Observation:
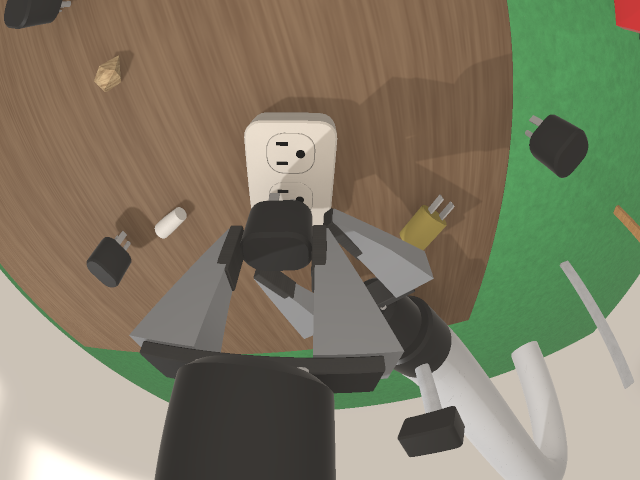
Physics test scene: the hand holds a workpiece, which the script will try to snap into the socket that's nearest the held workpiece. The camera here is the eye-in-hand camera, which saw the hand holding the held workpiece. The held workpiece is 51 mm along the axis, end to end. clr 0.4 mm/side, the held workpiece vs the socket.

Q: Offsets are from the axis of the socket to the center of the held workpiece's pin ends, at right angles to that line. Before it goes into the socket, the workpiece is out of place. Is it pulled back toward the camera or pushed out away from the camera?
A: Pushed out
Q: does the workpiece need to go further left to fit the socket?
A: no
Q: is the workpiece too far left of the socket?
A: yes
